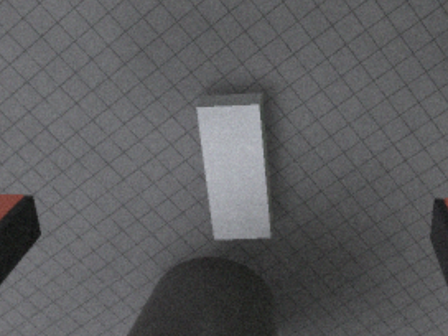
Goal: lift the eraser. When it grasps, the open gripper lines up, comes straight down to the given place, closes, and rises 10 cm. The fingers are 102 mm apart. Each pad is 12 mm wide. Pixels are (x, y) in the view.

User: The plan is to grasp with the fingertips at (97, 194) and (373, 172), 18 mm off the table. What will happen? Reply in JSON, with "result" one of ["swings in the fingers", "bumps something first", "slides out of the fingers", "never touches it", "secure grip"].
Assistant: {"result": "never touches it"}
